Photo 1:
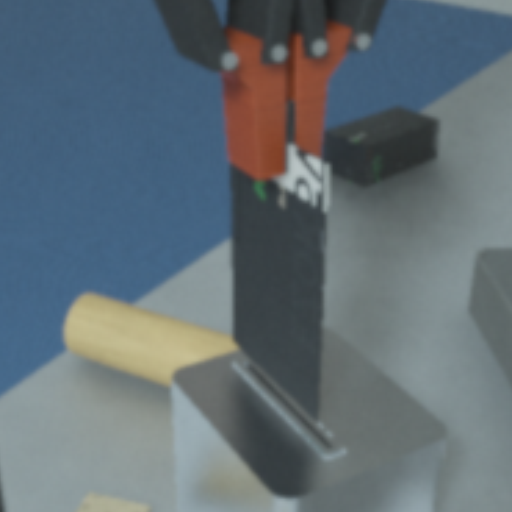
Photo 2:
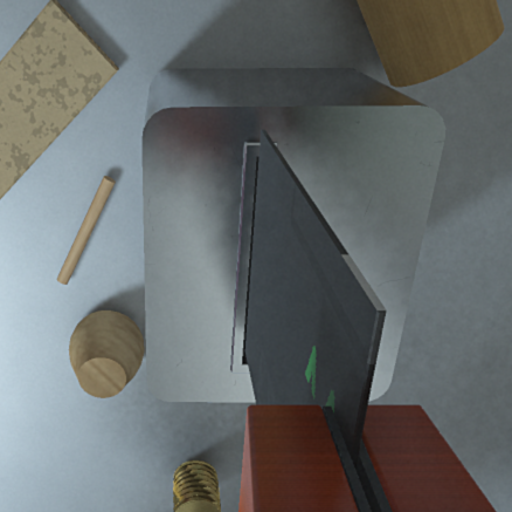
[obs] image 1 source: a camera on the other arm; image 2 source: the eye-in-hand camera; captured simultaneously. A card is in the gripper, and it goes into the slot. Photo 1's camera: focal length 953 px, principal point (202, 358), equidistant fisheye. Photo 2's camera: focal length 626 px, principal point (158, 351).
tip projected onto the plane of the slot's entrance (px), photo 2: (251, 242)
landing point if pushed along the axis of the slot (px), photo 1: (272, 392)
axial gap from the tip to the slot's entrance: 0.0049 m
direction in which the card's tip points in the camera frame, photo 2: [0.01, -0.50, 0.86]
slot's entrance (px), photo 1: (285, 402)
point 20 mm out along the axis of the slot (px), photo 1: (287, 352)
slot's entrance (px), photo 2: (252, 270)
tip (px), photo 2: (254, 250)
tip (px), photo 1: (273, 380)
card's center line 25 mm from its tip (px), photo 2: (268, 296)
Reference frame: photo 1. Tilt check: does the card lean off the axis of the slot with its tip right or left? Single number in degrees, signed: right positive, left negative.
1
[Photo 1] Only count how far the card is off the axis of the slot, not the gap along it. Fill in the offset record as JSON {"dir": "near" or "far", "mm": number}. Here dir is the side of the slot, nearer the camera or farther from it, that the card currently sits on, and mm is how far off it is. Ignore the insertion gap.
{"dir": "far", "mm": 5.7}
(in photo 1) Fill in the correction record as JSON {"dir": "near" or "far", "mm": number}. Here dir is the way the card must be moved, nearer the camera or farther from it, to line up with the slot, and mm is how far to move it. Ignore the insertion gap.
{"dir": "near", "mm": 5.7}
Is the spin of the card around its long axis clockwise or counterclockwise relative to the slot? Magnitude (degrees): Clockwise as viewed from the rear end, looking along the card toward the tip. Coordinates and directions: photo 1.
0°
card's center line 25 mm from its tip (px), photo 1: (273, 315)
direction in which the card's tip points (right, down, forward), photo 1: [0.03, 0.84, 0.54]
